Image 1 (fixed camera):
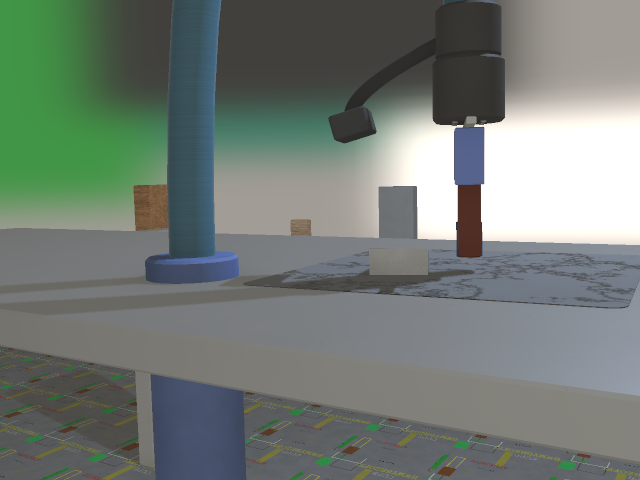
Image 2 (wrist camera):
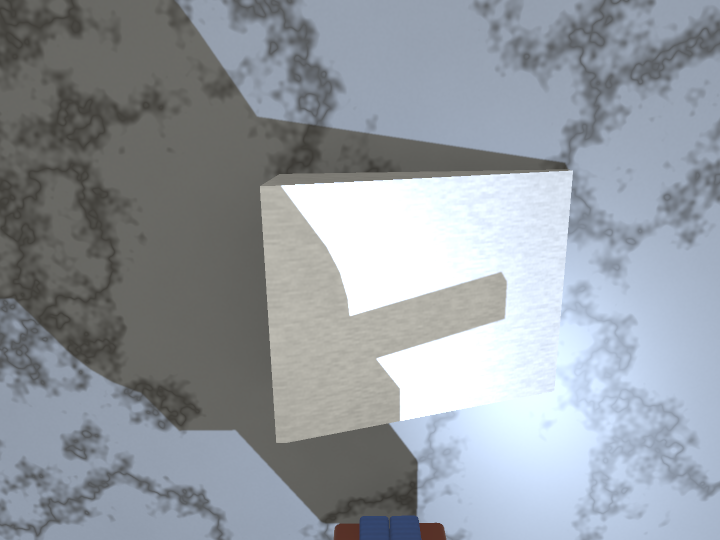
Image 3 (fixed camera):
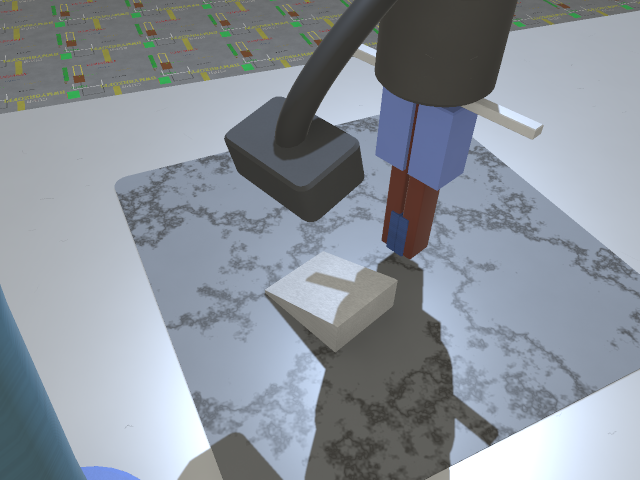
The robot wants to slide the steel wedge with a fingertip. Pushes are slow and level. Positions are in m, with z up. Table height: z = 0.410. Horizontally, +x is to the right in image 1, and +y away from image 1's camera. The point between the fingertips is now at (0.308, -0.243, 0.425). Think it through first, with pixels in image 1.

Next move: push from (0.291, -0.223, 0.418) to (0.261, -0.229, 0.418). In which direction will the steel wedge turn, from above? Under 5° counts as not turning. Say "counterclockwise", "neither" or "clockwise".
Center of mass: (400, 262)
Path: (448, 261) to (418, 262)
Looking along the push, its line passes 0.001 m left of the center of mass.
That leaves almost no lever to turn it.
Answer: neither
